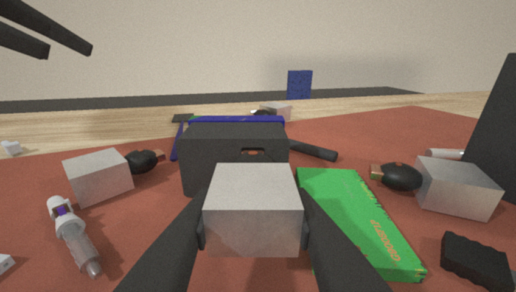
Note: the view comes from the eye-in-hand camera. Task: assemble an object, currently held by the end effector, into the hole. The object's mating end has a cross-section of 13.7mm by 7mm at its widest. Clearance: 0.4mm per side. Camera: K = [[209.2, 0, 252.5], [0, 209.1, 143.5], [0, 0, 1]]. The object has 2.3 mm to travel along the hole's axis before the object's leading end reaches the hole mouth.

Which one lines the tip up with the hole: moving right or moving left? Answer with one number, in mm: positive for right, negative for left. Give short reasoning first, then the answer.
Tip at [253, 155], hole at [253, 153]
Gap along the axis ≈ 2.3 mm
Pushed straight in, it lands at [253, 153]
Its miss has a component of 0.0 px left
Scale that way ≈ 1.6 px/mm
Offset = 0.0 / 1.6 = 0.0 mm
Answer: 0.0
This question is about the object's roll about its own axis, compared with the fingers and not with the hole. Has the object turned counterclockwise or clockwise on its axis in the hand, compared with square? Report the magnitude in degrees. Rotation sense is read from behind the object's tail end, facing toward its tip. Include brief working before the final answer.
Across its tip, its midline runs from [242, 155] to [263, 155]
Square in the fingers, that would run from [242, 155] to [263, 155]
So it's rolled about 0°
Answer: 0°
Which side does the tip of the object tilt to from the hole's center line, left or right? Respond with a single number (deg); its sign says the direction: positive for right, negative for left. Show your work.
Tip at [253, 155]
50 mm back along its center line: [253, 212]
If it were straight, that would be at [253, 212]
The difference has a component of 0.0 px left
At about 2.53 px/mm, that's 0.0 / 2.53 = 0.0 mm
Its tail end leans asin(0.0 / 50) = 0° that way
Answer: 0
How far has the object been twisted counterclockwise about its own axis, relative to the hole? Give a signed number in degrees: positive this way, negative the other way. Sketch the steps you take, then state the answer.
Across its tip, its midline runs from [242, 155] to [263, 155]
Matched to the hole, that would run from [242, 155] to [263, 155]
So it's rolled about 0°
Answer: 0
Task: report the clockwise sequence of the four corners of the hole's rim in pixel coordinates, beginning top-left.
[241, 148], [264, 148], [264, 159], [241, 159]
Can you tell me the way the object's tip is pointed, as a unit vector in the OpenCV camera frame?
[0.00, -0.40, 0.92]
